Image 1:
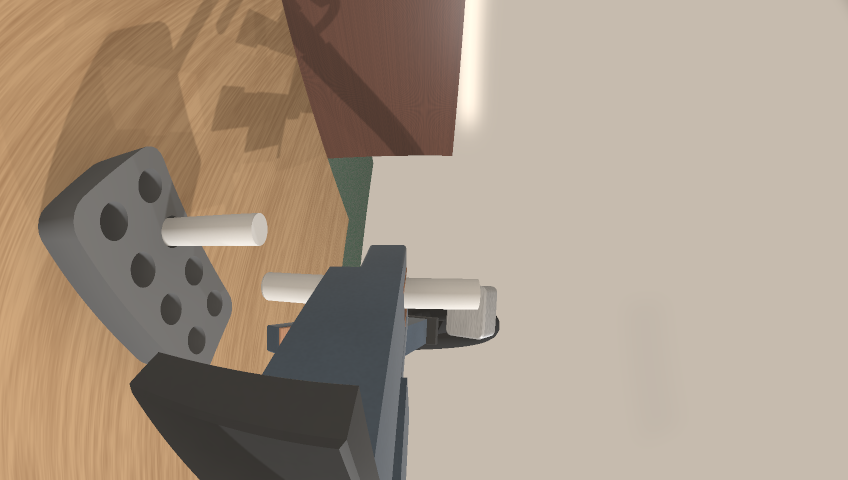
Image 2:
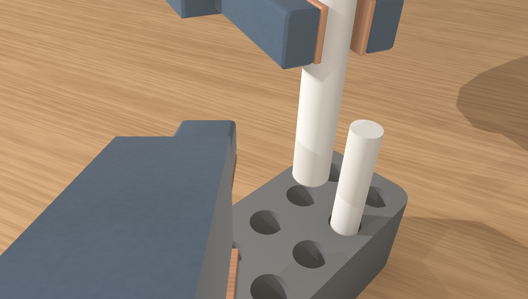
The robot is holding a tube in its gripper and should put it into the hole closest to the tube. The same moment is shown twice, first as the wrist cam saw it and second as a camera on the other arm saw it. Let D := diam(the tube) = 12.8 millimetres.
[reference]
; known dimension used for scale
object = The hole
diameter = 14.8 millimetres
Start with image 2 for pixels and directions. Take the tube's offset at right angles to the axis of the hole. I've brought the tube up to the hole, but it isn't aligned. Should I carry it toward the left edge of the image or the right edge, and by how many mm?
The right edge, 4.7 mm

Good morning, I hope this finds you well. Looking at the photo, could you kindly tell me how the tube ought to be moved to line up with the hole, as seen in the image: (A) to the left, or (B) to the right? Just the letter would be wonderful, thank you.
B

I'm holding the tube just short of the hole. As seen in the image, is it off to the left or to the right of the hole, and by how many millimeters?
To the left, 4.7 mm

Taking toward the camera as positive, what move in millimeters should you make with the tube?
-3.5 mm
